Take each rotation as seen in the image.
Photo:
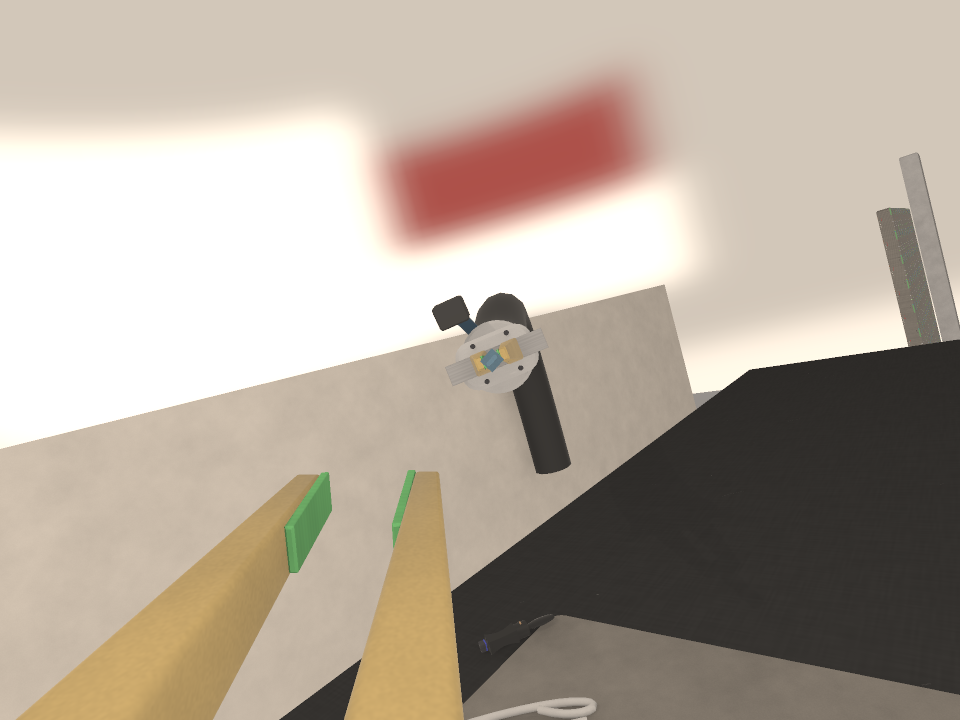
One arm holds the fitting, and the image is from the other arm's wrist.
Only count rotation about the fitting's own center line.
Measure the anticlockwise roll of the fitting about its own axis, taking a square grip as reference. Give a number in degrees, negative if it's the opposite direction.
26
